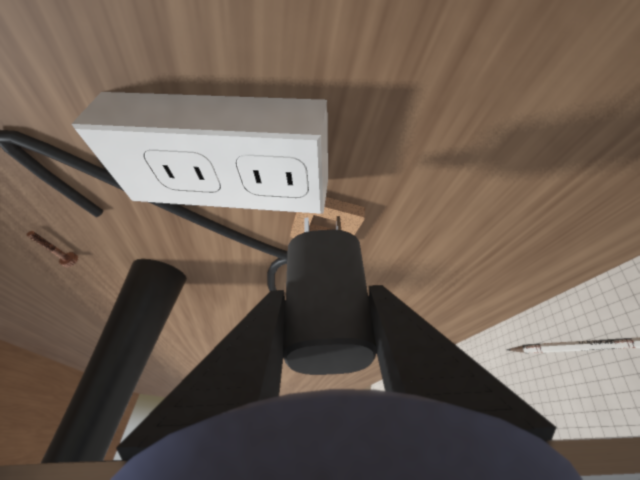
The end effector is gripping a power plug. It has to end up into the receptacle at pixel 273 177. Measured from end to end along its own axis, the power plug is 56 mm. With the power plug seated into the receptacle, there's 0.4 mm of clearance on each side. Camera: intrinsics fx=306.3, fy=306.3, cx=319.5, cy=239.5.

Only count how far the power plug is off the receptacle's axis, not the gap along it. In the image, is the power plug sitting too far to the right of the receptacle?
Yes
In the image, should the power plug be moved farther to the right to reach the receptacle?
No
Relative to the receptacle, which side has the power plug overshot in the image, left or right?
Right
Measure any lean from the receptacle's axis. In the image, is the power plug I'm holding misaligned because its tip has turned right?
No
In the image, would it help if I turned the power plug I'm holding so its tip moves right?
Yes
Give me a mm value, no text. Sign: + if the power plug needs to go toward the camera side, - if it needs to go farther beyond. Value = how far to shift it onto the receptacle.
11
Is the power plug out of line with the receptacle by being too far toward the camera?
No
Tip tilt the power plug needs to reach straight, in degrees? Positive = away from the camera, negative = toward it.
-9°
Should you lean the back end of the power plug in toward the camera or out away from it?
away
